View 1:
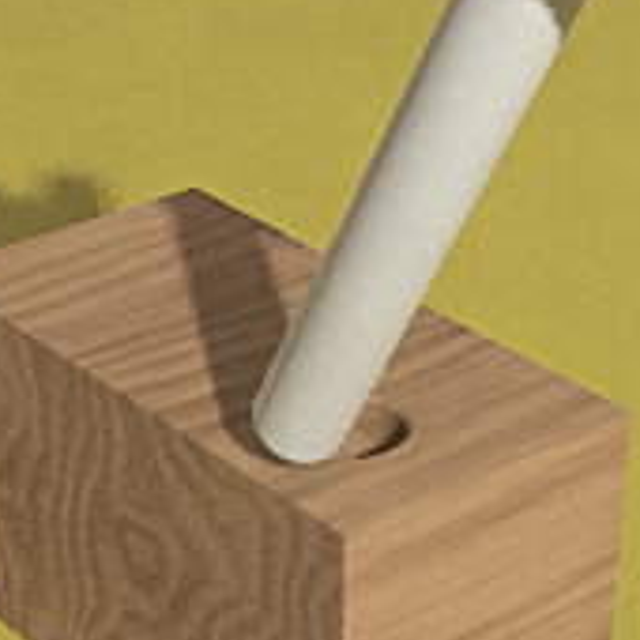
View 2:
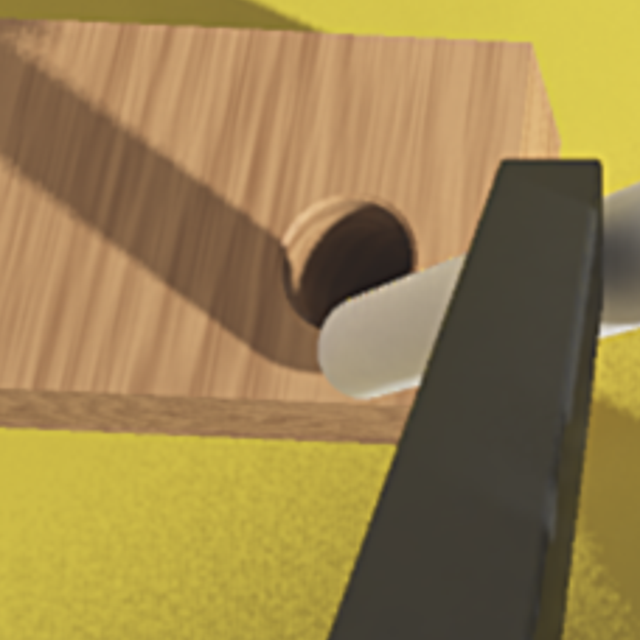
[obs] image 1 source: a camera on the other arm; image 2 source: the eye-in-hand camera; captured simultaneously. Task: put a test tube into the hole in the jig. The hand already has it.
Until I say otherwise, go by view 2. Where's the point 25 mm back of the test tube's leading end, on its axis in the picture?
(463, 314)

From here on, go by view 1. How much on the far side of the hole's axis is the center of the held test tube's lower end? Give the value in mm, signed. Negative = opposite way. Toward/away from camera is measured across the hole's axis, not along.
-7.8

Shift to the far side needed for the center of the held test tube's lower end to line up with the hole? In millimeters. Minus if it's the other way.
7.8

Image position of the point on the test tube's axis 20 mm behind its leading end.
(369, 284)

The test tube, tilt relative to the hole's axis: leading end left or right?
left

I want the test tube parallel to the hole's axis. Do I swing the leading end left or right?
right

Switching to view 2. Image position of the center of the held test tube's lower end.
(362, 348)

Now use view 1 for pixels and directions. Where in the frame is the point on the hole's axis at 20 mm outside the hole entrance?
(342, 225)

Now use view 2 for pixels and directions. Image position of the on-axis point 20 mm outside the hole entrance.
(303, 218)

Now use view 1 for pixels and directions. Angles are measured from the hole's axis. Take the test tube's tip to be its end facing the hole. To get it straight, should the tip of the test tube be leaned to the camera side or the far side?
Lean it 23° to the camera side.

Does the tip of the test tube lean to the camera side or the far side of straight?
It leans to the far side, by 23°.

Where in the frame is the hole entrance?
(339, 423)

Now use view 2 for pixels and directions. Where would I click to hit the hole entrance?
(346, 263)

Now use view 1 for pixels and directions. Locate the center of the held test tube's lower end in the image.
(295, 426)

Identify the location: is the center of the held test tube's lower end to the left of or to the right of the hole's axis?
left

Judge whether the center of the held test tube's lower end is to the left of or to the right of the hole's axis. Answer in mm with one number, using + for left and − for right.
4.0

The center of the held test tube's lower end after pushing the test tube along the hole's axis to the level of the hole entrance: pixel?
(295, 465)

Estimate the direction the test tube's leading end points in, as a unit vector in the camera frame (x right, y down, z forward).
[-0.30, 0.56, 0.77]

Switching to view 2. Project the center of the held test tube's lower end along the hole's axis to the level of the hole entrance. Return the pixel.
(369, 354)

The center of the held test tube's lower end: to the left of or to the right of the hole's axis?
right
